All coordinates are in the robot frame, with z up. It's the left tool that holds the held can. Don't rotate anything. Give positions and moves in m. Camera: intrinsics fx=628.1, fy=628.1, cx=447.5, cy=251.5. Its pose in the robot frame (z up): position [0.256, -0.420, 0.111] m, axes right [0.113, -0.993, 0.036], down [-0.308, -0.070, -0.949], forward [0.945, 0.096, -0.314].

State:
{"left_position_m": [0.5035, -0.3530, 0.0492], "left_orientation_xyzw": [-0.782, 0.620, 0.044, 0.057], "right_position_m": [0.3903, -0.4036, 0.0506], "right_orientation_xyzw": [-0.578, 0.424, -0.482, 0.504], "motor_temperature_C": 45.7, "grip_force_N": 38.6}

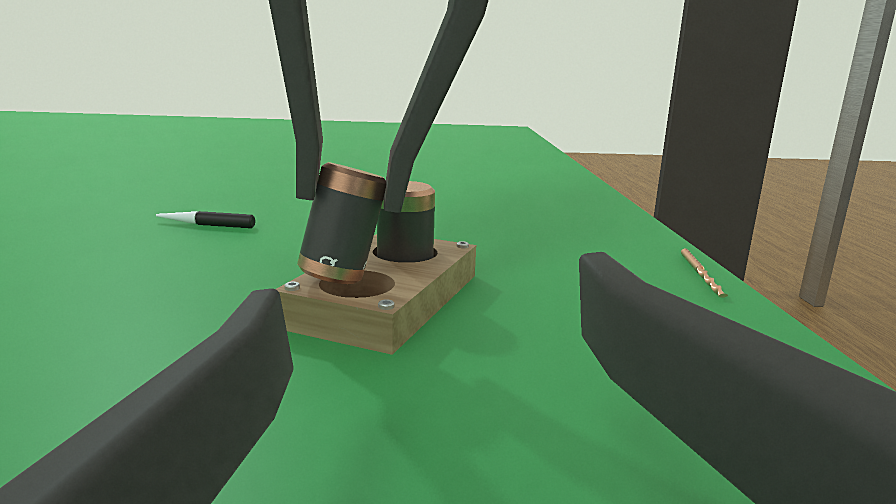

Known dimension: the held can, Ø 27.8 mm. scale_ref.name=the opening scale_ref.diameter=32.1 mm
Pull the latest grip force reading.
38.6 N
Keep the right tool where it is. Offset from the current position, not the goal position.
[0.0000, 0.0000, 0.0000]
